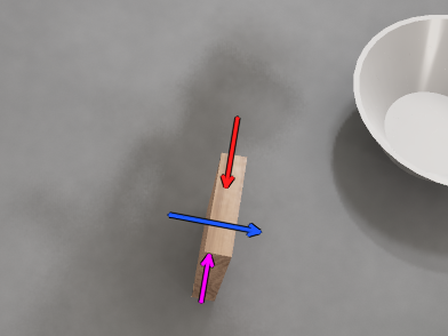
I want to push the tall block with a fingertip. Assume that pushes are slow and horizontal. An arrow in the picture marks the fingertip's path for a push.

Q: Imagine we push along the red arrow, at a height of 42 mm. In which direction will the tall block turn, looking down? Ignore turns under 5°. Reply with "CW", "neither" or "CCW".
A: neither
